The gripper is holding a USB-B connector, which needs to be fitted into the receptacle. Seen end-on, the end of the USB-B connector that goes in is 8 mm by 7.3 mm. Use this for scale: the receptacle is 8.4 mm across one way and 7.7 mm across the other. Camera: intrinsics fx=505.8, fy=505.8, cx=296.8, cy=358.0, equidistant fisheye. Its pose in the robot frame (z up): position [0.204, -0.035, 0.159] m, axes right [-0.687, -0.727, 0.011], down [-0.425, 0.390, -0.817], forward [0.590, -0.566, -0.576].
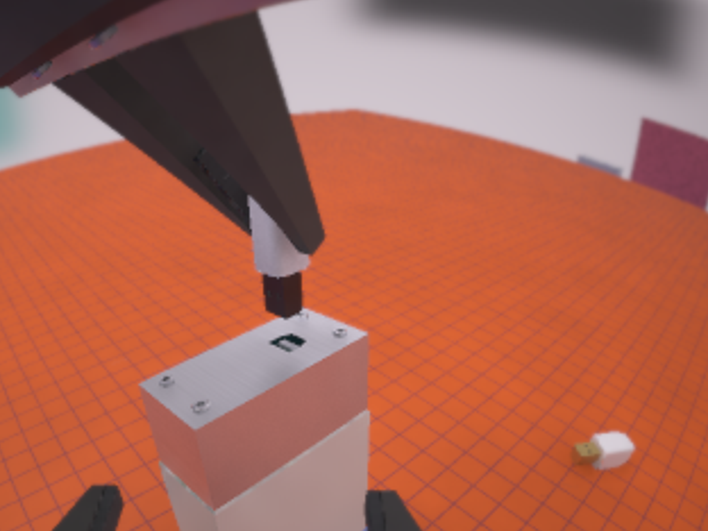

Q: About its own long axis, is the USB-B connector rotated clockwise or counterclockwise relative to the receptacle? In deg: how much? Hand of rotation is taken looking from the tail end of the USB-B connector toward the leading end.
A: Hard to tell from this view: probably between 17° clockwise and 18° counterclockwise. A closer look or another angle would help.
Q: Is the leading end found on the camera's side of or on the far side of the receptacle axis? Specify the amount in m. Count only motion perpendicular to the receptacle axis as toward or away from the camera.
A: 0.000 m
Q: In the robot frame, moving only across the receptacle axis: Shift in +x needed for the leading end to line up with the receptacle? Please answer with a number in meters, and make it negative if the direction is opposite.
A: 0.000
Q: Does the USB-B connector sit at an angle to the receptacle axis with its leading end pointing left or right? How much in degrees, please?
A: 0°
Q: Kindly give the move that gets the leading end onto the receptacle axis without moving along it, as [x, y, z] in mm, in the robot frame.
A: [-0.1, -0.1, 0.0]
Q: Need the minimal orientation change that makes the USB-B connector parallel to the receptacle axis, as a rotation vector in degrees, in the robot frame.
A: [0, 0, 0]
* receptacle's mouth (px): (288, 342)
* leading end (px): (285, 311)
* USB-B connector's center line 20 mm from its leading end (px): (280, 237)
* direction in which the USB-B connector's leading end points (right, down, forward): [0.06, 0.86, 0.51]
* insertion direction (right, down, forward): [0.06, 0.86, 0.51]
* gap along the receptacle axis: 0.009 m
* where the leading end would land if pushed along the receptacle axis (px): (288, 342)
